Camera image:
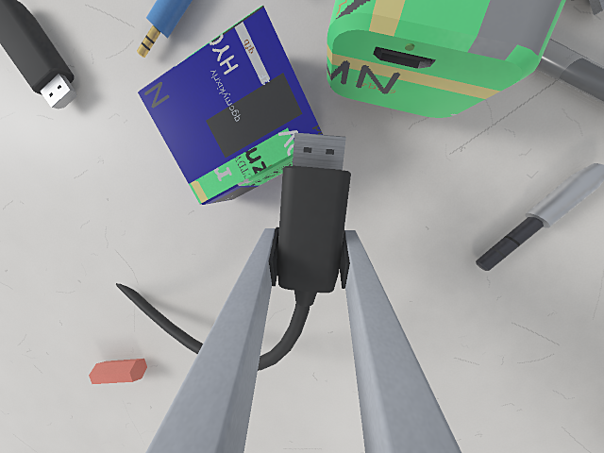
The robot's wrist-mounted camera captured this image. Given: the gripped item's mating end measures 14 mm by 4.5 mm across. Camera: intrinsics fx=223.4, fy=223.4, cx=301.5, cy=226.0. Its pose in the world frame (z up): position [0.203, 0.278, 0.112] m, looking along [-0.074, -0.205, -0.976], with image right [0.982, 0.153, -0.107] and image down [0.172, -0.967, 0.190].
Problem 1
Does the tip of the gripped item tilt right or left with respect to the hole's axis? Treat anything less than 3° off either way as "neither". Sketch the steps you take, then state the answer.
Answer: Tip at [320, 136]
30 mm back along its center line: [310, 239]
If it were straight, that would be at [294, 236]
The difference has a component of 15.9 px right
At about 3.23 px/mm, that's 15.9 / 3.23 = 4.9 mm
Its rear end leans asin(4.9 / 30) = 9° that way, so its tip points left
Answer: Left

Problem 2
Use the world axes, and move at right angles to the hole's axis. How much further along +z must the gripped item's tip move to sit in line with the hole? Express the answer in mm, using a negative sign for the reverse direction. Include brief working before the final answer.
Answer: Move right ≈ 15.5 mm, along [0.99, -0.09, 0.04]
Move farther from the camera ≈ -0.2 mm, along [0.04, 0.00, -1.00]
z: 15.5 × 0.04 + -0.2 × -1.0 = 0.8 mm
Answer: 0.8

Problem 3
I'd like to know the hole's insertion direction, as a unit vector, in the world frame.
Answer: [0.09, 1.00, 0.00]

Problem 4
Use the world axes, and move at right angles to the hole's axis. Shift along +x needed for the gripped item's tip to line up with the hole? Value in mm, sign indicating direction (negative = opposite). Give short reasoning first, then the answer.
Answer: Move right ≈ 15.5 mm, along [0.99, -0.09, 0.04]
Move farther from the camera ≈ -0.2 mm, along [0.04, 0.00, -1.00]
x: 15.5 × 0.99 + -0.2 × 0.04 = 15.3 mm
Answer: 15.3

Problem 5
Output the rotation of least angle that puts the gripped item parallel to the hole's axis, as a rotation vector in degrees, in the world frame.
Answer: [0, 0, -9]

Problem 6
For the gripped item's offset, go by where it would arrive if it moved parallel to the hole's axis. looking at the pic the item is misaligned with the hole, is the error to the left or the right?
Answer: to the left

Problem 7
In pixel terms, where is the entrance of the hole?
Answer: [402, 59]

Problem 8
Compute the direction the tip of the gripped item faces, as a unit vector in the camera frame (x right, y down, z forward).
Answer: [0.08, -0.98, -0.20]

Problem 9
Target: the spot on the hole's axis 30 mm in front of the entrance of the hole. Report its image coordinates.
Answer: [366, 177]

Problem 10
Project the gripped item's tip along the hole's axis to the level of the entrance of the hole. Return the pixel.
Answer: [342, 47]
